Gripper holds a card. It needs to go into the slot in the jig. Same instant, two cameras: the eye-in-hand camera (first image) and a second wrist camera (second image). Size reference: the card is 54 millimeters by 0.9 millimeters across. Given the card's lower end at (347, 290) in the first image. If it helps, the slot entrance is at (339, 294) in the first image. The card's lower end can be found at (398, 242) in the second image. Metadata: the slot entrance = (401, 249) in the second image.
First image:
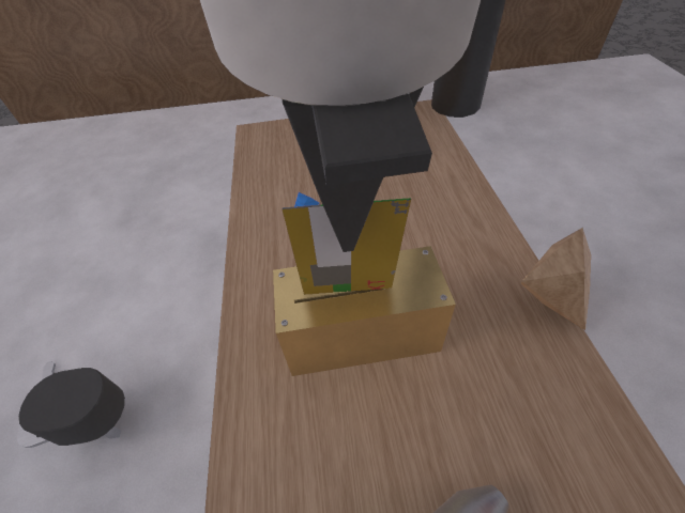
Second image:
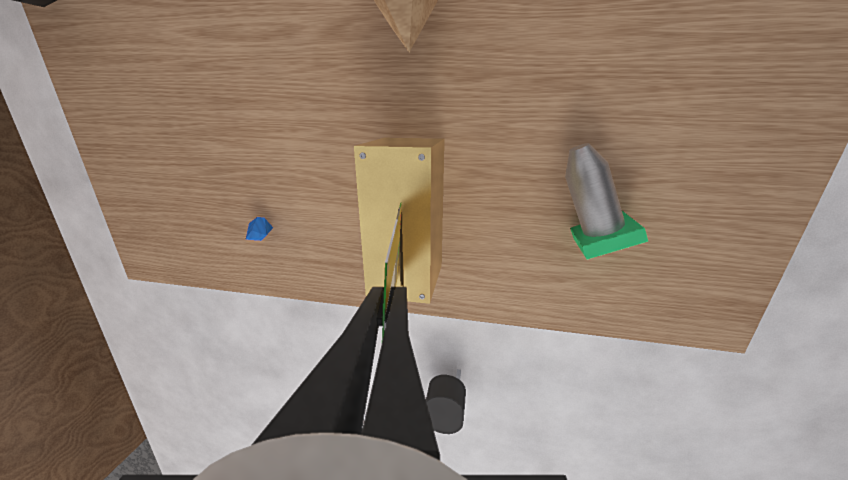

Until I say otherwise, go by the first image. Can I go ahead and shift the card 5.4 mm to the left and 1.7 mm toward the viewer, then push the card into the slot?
No. Swing the card's back end 11° away from the viewer, pivoting on its tip. Turn it 5° anticlockwise, as seen from its back end. Then make that move, and guide it straight in.
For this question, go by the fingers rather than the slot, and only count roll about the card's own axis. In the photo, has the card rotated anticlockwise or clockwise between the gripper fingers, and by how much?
It has rotated 5° clockwise between the fingers.
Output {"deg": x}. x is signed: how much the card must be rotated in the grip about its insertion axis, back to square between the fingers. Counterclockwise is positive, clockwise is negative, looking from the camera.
{"deg": 5}
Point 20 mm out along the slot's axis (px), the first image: (337, 274)
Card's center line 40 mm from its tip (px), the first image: (347, 258)
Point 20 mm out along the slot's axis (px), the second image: (392, 262)
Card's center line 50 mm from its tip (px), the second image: (391, 279)
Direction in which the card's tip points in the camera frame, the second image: [0.00, -0.37, 0.93]
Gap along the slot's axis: 0.8 mm
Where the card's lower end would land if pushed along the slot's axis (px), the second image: (399, 241)
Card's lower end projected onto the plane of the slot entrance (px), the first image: (347, 291)
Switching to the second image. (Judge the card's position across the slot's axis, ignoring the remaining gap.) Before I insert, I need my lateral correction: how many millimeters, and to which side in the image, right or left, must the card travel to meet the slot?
1.3 mm, right
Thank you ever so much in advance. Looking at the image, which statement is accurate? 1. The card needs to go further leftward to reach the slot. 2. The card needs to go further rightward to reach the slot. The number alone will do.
2
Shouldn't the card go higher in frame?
No
